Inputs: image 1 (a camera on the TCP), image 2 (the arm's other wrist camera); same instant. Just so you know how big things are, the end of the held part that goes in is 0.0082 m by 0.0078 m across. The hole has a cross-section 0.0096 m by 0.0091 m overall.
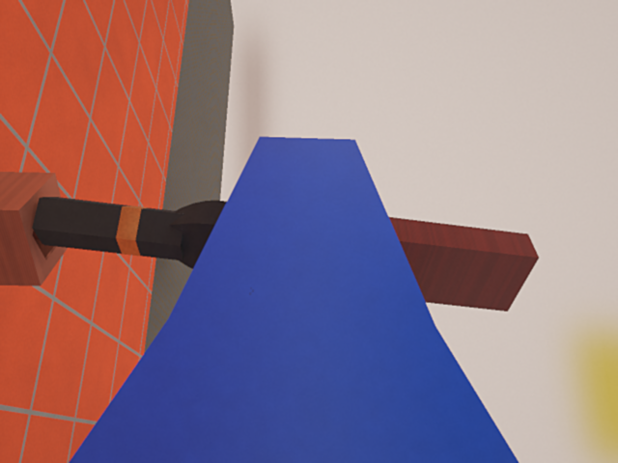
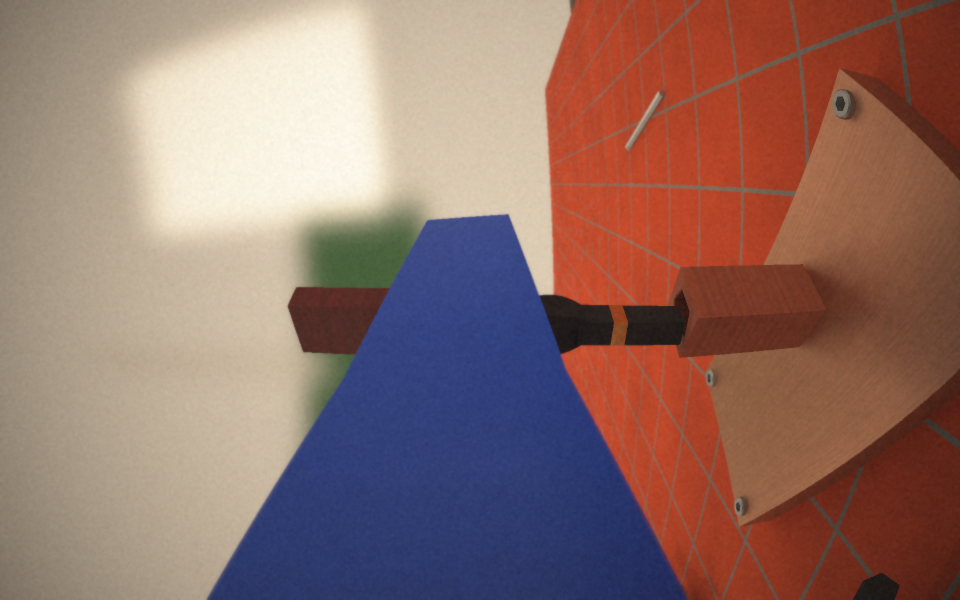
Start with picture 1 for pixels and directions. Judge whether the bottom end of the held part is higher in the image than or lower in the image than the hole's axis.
Higher
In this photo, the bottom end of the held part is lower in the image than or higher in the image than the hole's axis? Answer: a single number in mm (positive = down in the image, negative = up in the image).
-1.6
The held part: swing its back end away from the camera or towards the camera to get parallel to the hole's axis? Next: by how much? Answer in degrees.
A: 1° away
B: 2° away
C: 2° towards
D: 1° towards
C
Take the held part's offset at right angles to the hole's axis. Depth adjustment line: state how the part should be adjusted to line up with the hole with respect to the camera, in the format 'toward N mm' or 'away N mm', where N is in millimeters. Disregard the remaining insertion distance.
away 2.6 mm
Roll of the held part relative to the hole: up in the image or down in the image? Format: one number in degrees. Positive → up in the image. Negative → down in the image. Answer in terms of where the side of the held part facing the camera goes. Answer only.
-10
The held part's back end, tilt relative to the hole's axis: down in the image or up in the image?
Down
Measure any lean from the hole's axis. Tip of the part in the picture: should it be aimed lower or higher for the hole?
lower
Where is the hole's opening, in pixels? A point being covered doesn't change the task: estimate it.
(48, 227)
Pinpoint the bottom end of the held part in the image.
(44, 218)
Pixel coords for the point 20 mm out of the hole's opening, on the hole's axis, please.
(170, 229)
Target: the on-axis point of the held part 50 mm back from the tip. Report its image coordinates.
(352, 254)
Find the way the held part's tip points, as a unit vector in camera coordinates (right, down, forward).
[-0.99, -0.12, -0.07]
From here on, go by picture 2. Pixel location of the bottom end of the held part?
(676, 326)
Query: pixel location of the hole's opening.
(680, 313)
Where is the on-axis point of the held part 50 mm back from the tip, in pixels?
(435, 324)
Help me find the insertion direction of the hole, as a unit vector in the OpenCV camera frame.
[1.00, -0.04, -0.08]
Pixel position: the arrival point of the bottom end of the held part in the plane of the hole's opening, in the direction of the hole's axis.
(678, 326)
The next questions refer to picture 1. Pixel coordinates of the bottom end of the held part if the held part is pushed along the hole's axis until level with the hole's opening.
(40, 218)
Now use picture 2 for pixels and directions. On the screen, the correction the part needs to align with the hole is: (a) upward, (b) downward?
(a) upward
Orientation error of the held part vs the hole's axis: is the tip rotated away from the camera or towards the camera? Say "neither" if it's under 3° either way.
Away
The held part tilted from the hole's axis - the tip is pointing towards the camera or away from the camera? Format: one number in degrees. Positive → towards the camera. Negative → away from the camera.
-6
